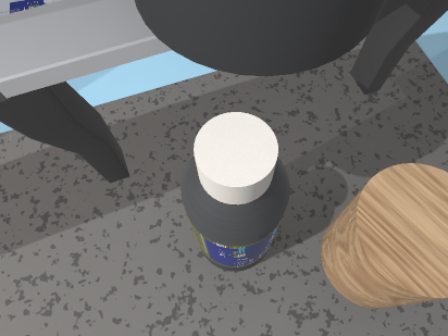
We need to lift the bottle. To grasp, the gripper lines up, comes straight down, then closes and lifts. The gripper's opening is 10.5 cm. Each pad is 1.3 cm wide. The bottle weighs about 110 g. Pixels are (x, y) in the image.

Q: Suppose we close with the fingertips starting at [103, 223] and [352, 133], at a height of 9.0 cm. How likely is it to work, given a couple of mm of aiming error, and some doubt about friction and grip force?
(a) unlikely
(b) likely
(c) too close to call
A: b
